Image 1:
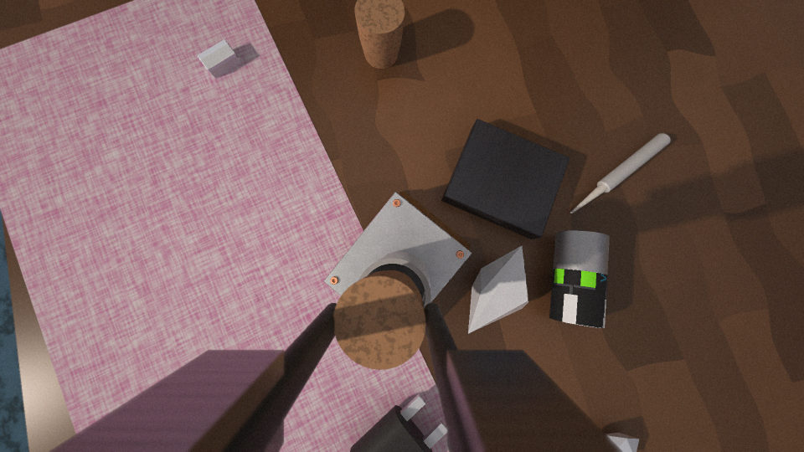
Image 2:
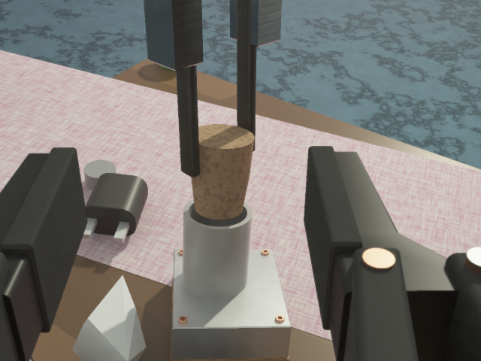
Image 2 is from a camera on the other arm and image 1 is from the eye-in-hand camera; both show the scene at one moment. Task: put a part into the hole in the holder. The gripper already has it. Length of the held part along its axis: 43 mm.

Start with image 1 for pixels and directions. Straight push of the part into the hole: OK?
Yes. It's lined up and straight, so guide it straight in.
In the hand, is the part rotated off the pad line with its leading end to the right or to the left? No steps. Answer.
Right
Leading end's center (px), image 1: (391, 297)
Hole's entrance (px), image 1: (392, 296)
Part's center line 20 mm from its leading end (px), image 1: (386, 307)
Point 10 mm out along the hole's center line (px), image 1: (390, 300)
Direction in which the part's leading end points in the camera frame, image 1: [0.07, 0.00, 1.00]
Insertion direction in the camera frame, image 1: [0.07, 0.00, 1.00]
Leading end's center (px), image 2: (218, 207)
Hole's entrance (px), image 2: (217, 211)
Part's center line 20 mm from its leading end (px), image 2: (220, 175)
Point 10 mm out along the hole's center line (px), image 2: (218, 195)
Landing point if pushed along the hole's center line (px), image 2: (218, 211)
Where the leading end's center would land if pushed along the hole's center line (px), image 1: (392, 296)
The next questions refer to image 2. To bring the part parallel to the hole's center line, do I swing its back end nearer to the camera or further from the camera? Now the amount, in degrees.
0°
